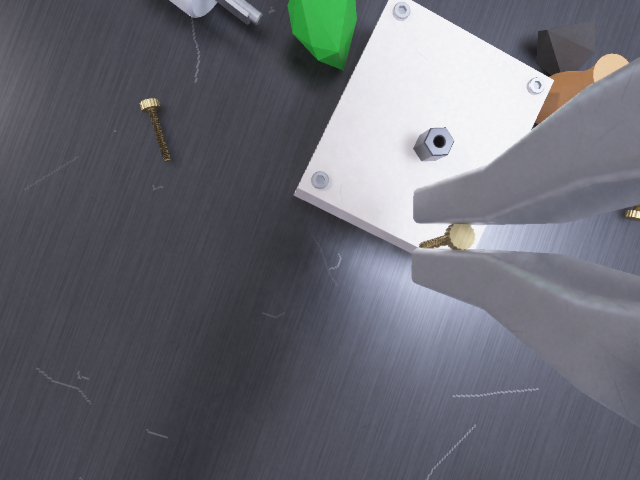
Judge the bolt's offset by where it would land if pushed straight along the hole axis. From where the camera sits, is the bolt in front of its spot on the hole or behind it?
in front

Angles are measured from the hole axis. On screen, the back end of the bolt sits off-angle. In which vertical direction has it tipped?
Up

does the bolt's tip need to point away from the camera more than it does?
yes

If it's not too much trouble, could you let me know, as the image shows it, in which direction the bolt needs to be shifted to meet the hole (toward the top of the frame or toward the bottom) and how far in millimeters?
Toward the top of the frame, 30.3 mm
